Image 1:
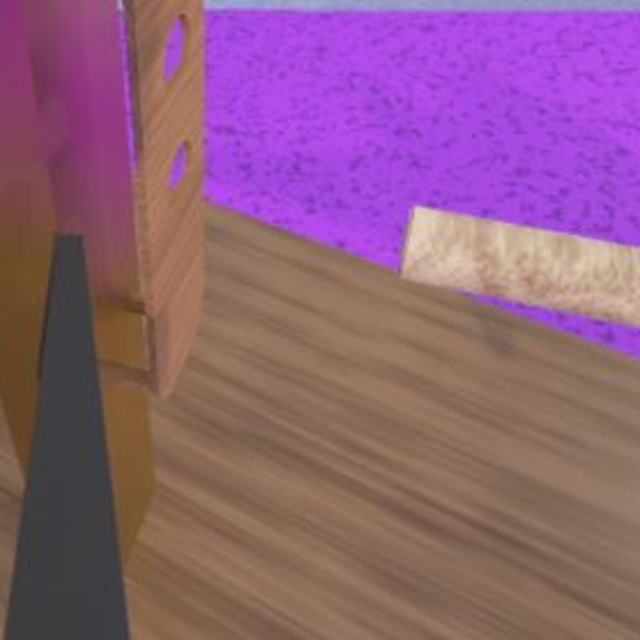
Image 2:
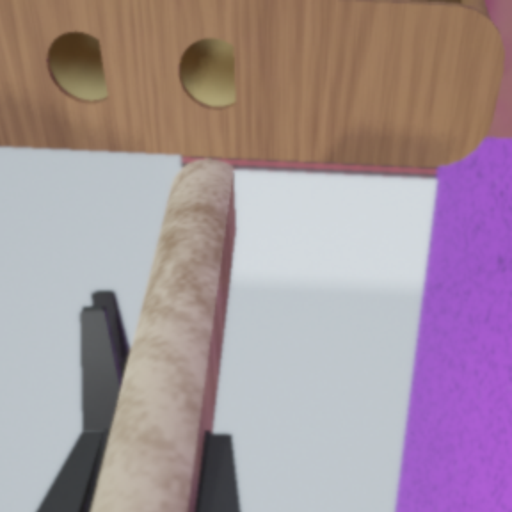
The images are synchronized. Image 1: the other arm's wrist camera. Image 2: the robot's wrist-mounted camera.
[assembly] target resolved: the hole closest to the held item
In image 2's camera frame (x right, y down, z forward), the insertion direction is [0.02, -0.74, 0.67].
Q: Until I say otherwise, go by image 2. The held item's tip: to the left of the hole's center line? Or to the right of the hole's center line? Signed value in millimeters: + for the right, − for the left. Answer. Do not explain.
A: 5

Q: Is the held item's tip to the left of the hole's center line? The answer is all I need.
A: No

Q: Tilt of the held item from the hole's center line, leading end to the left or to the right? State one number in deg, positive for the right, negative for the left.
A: -1

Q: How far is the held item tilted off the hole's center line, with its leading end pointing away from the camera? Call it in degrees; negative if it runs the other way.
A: 2

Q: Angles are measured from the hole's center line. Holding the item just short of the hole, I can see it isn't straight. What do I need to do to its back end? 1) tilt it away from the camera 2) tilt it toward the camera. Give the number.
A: 1
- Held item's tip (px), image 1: (403, 241)
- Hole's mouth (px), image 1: (180, 176)
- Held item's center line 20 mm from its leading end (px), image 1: (514, 263)
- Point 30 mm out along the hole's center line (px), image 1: (327, 204)
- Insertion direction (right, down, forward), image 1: [-0.94, -0.21, 0.28]
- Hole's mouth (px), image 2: (213, 75)
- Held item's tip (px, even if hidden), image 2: (212, 197)
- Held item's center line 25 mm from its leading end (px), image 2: (198, 281)
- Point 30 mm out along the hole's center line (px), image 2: (196, 145)
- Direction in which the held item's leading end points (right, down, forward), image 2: [0.00, -0.72, 0.70]
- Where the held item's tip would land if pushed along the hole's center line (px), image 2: (234, 82)
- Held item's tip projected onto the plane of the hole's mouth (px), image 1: (178, 196)

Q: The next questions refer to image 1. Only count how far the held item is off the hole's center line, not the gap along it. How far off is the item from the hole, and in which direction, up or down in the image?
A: 4 mm down

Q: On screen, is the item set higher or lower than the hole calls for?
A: lower

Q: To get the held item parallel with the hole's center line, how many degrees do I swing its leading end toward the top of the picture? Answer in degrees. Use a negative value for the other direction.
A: 0
